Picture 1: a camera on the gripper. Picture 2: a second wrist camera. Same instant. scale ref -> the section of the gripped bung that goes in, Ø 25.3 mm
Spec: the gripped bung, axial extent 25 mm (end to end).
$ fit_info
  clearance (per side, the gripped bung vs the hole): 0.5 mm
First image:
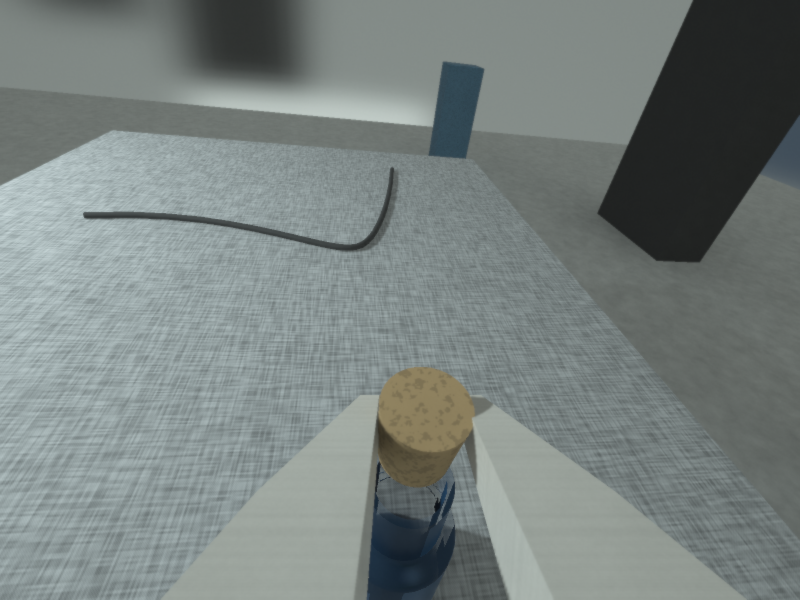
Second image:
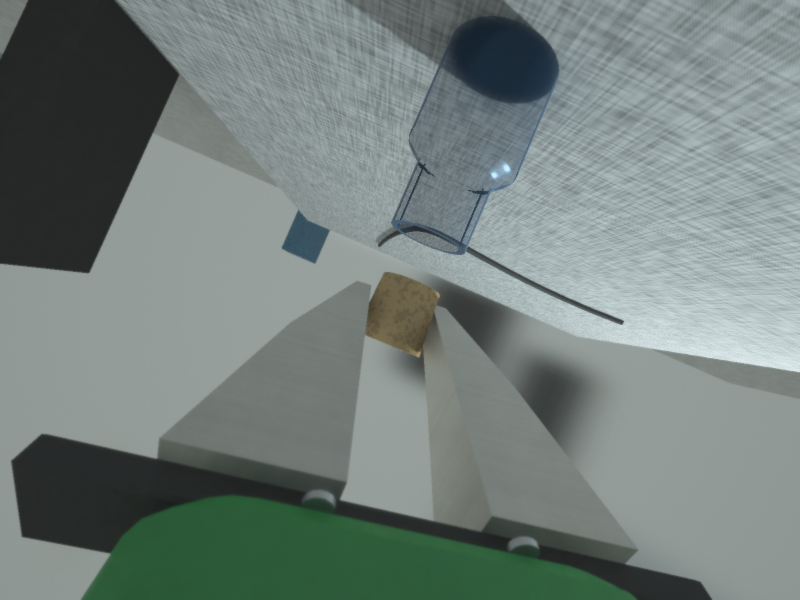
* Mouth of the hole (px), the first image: [410, 480]
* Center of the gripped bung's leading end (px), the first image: [414, 448]
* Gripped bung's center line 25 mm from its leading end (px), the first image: [426, 406]
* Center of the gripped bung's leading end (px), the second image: [411, 284]
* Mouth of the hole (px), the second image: [427, 238]
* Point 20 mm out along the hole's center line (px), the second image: [408, 284]
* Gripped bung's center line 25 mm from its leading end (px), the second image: [387, 343]
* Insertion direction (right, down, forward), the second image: [0.39, -0.92, 0.03]
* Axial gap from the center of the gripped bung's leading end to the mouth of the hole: 19.6 mm
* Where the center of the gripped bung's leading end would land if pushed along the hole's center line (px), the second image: [430, 239]
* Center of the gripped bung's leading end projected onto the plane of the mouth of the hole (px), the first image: [407, 480]
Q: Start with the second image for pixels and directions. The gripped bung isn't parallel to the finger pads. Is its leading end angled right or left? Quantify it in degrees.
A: Right, 6°
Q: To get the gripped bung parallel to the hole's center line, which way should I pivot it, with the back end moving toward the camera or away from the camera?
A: Away
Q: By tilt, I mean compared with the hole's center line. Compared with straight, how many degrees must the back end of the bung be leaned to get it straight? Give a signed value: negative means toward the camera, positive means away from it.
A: +5°
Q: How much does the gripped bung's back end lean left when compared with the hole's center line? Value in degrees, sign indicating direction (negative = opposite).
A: -1
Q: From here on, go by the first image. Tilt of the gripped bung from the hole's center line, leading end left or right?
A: Left
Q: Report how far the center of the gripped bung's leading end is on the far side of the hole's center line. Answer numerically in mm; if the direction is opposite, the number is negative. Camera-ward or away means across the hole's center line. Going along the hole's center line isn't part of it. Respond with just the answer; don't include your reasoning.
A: -0.4
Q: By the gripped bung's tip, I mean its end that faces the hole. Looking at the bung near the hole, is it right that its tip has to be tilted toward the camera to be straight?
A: Yes
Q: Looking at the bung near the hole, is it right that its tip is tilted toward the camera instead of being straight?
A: No
